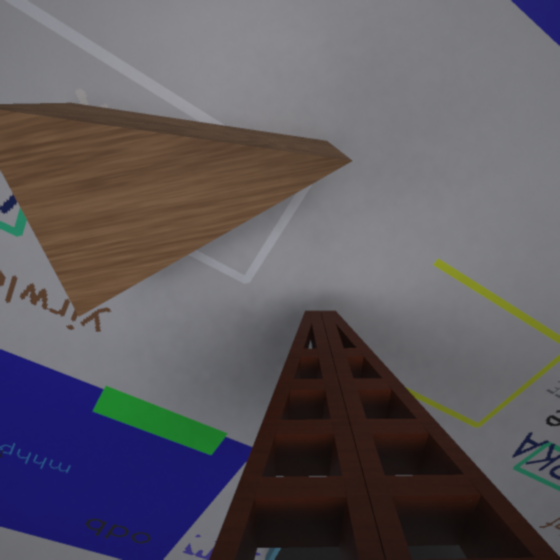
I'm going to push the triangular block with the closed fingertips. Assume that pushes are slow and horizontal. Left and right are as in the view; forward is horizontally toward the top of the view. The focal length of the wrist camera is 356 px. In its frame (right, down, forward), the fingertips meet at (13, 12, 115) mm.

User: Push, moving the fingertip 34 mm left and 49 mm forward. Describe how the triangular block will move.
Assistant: It slides, and turns counterclockwise by about 30° (seen from above).

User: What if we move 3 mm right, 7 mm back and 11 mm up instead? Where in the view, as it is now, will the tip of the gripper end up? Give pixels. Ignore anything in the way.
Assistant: (333, 357)

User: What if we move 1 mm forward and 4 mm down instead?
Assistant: (318, 309)

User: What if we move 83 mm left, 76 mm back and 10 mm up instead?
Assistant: (101, 496)

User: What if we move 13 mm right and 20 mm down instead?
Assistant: (349, 287)
